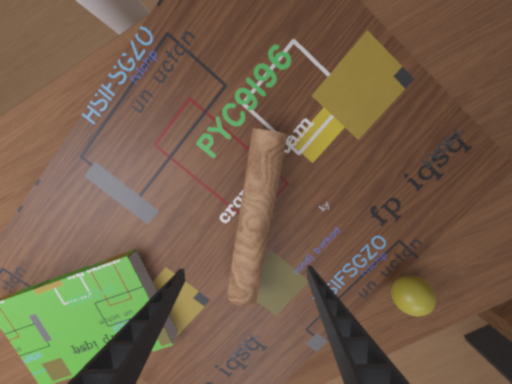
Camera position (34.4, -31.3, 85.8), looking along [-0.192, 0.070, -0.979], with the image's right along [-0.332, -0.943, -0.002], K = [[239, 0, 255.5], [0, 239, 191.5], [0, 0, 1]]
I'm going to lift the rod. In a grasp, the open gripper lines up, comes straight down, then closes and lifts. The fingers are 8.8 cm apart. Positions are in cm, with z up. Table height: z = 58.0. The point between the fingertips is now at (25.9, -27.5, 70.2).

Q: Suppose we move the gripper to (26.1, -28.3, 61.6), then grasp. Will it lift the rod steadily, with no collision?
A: No.
